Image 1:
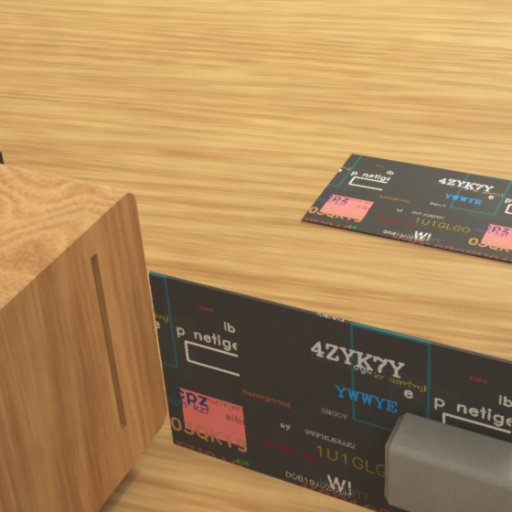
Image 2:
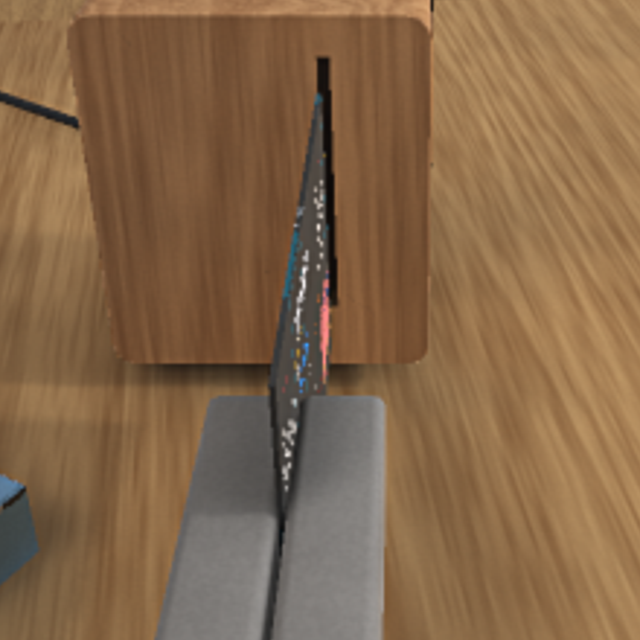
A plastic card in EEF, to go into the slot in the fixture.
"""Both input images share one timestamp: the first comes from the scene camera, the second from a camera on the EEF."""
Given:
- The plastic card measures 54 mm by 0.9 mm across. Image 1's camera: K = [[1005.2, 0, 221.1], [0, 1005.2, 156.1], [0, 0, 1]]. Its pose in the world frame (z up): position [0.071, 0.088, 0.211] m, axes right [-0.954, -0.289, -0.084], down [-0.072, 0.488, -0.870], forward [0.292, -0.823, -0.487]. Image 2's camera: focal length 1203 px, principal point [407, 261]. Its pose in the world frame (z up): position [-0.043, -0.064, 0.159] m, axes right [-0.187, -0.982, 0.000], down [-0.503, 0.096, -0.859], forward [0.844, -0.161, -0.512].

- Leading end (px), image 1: [161, 361]
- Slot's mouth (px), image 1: [109, 346]
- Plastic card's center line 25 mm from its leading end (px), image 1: [253, 388]
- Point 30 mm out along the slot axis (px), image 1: [214, 377]
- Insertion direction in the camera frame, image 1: [-0.88, -0.16, 0.44]
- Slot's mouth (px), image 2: [328, 189]
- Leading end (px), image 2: [324, 227]
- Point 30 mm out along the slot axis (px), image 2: [318, 267]
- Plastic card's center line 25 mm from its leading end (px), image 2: [315, 298]
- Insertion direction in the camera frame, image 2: [0.00, -0.51, 0.86]
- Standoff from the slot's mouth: 15 mm
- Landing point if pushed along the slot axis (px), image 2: [328, 189]
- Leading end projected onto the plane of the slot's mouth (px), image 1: [110, 346]
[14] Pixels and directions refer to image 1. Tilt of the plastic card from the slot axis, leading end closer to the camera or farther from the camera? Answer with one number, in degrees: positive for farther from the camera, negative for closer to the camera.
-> 0
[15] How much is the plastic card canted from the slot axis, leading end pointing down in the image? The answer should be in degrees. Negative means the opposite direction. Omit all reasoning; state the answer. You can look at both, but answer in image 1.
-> 0
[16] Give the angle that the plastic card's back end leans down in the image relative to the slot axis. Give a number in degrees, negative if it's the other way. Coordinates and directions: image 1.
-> 0
